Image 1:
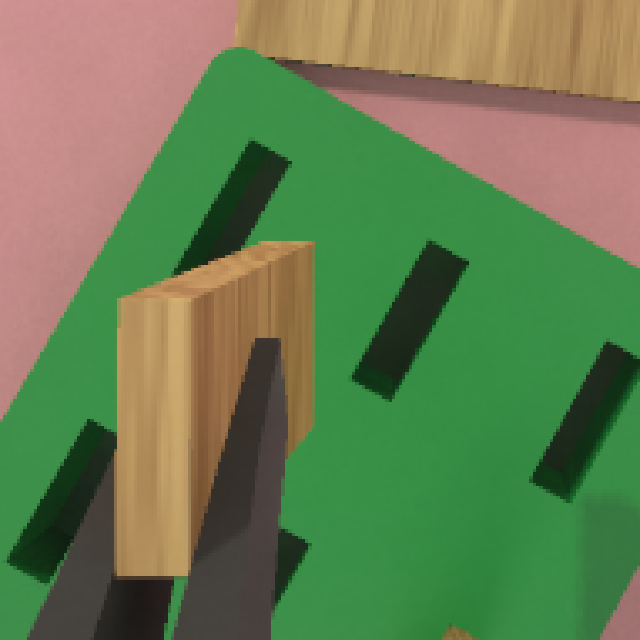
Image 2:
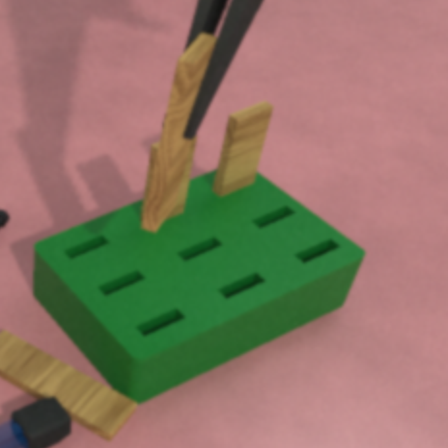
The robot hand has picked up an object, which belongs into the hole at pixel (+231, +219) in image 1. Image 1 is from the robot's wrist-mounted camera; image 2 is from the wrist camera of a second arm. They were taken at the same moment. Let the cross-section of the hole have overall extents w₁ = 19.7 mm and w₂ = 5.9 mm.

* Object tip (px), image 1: (288, 333)
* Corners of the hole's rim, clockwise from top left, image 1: (250, 138), (291, 161), (211, 301), (169, 277)
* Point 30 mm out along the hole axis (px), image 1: (196, 223)
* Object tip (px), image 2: (158, 216)
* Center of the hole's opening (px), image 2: (160, 322)
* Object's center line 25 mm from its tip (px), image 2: (172, 159)
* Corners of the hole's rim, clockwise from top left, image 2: (134, 326), (176, 307), (186, 317), (144, 336)
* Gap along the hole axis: 41 mm
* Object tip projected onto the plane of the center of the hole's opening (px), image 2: (145, 294)
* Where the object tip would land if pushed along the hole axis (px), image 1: (319, 310)
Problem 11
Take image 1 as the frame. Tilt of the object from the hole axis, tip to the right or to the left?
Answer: Right
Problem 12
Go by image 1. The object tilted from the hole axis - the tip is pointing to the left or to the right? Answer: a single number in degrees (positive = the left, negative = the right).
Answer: -3
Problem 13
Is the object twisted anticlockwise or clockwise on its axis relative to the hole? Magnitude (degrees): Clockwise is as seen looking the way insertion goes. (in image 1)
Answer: 29° anticlockwise
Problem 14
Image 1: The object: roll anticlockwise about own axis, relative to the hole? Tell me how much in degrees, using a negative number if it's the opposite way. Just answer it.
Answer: 29
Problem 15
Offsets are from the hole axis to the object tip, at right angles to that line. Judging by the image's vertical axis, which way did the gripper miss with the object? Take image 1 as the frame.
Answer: Down
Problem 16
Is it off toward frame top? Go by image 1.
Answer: No
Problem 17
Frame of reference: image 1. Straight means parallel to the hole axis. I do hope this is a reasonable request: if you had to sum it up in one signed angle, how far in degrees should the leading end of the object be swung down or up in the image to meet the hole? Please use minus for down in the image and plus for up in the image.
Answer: -2°
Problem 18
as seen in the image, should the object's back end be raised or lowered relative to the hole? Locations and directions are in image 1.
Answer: it should be raised.
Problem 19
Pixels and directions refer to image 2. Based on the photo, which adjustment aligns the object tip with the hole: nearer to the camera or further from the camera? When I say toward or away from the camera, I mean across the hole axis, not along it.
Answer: Nearer
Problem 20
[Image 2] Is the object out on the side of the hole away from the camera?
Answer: Yes
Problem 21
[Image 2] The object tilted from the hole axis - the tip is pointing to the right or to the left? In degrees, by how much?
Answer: 3° left
